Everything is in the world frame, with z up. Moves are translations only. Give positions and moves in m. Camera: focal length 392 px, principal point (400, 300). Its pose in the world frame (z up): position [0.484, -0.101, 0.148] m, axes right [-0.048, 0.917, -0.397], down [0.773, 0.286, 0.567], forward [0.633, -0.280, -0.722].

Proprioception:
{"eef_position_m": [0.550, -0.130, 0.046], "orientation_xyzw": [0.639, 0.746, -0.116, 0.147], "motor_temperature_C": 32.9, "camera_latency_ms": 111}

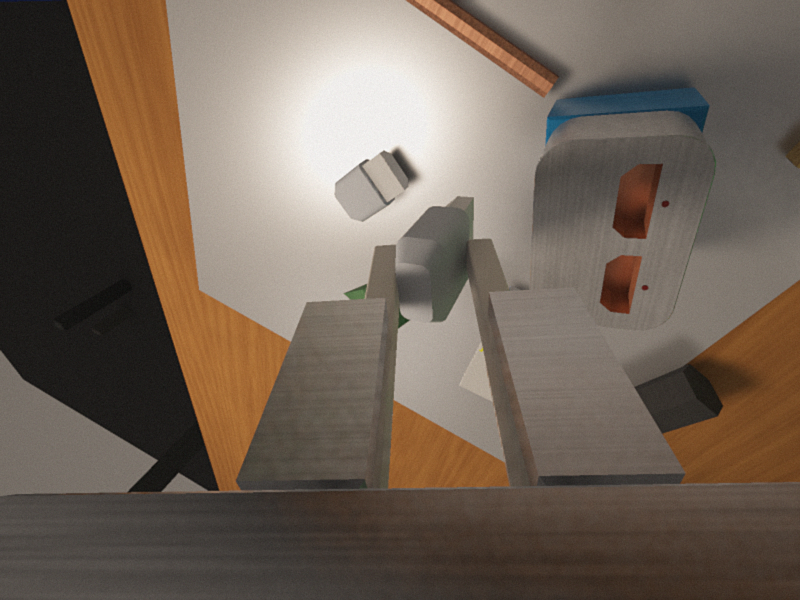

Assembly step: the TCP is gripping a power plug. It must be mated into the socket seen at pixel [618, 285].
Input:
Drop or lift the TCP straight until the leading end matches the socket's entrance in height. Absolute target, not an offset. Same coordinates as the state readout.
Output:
[0.550, -0.130, 0.035]
